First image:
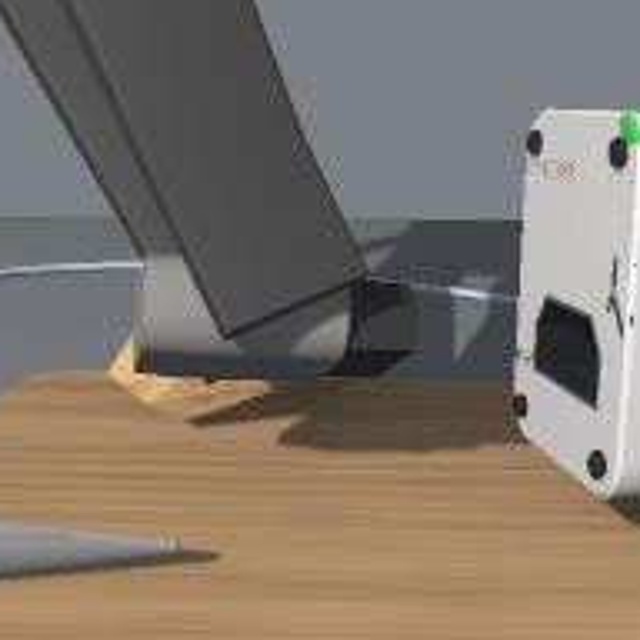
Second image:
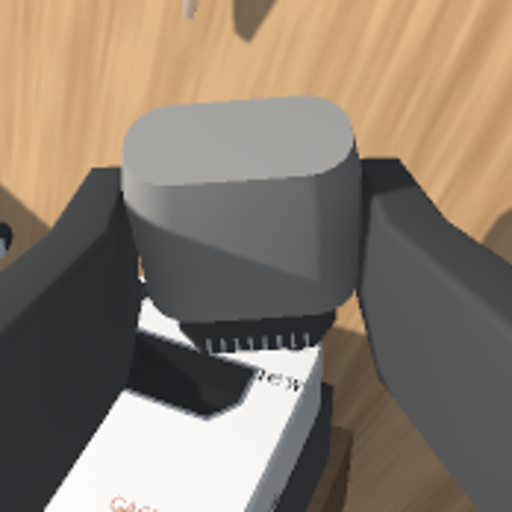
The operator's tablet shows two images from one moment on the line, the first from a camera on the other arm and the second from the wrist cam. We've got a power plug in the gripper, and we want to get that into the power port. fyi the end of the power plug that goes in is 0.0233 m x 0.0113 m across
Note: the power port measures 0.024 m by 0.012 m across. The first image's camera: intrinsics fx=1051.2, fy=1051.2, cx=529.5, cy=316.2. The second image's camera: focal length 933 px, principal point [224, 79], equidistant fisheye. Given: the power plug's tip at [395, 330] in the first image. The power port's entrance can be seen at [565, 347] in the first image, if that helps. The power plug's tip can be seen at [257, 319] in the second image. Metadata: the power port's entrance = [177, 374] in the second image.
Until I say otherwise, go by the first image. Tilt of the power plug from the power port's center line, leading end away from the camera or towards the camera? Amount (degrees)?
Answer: away, 2°
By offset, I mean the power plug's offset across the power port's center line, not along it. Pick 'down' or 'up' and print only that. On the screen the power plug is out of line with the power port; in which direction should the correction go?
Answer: down
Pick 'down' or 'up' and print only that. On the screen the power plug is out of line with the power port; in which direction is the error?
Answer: up
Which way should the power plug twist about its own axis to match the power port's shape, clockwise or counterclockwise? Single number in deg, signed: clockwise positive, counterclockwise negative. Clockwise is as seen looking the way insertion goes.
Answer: 24
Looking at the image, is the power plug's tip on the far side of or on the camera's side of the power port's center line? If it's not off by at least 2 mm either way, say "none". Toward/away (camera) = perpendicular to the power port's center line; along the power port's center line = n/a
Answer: far side
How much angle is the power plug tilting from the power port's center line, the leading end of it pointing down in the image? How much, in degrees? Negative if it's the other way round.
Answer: 4
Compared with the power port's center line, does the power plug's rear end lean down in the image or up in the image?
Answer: up
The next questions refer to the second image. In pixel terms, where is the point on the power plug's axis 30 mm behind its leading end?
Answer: [242, 185]
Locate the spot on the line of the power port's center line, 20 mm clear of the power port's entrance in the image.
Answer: [166, 302]
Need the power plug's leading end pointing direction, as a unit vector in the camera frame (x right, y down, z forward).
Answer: [0.09, 0.75, 0.66]
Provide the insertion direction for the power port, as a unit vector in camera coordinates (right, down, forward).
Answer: [0.05, 0.79, 0.61]
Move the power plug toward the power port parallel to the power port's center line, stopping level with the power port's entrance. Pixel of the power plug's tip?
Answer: [260, 402]
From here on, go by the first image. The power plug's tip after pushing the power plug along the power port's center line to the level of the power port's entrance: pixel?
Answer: [529, 327]
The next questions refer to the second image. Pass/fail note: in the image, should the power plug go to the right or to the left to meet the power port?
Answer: To the left
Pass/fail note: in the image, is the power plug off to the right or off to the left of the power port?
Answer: Off to the right
